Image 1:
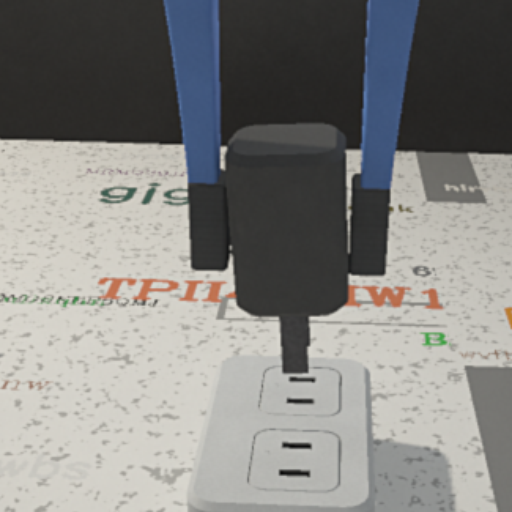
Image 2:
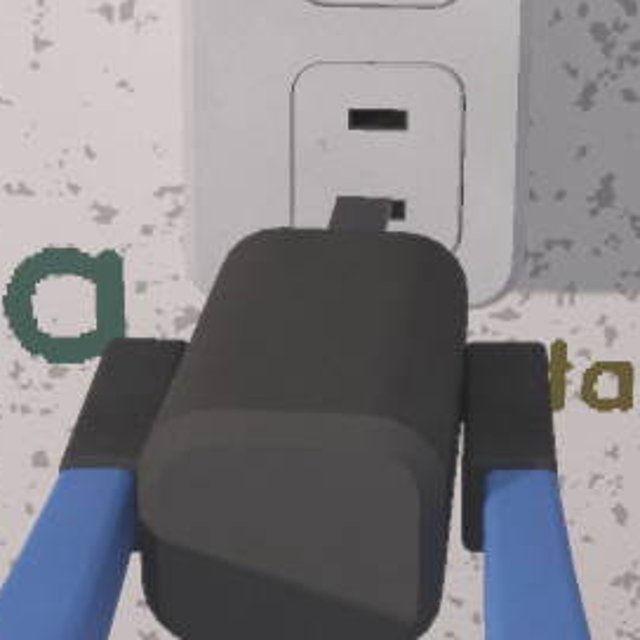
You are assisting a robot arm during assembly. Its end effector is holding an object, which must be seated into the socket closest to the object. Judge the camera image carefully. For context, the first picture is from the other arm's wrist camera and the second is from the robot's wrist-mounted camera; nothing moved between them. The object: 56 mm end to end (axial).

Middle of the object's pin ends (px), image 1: (296, 359)
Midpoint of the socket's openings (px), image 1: (295, 459)
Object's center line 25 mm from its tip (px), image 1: (292, 267)
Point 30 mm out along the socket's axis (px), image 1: (297, 354)
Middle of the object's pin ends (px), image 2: (364, 250)
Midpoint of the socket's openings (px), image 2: (377, 165)
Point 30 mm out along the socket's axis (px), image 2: (365, 255)
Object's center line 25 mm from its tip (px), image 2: (336, 360)
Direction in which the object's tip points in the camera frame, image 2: [0.00, -0.29, 0.96]
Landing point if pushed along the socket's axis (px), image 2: (376, 165)
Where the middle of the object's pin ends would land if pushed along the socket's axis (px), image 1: (295, 459)
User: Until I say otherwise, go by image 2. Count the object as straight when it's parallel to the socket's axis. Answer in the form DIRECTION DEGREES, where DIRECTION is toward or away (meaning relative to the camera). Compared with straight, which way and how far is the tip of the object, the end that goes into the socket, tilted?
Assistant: toward 3.8
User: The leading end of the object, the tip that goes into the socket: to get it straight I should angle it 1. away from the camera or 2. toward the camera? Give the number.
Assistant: 1
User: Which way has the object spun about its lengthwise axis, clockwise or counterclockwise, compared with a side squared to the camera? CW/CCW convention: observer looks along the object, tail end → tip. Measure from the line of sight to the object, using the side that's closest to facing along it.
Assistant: Counterclockwise
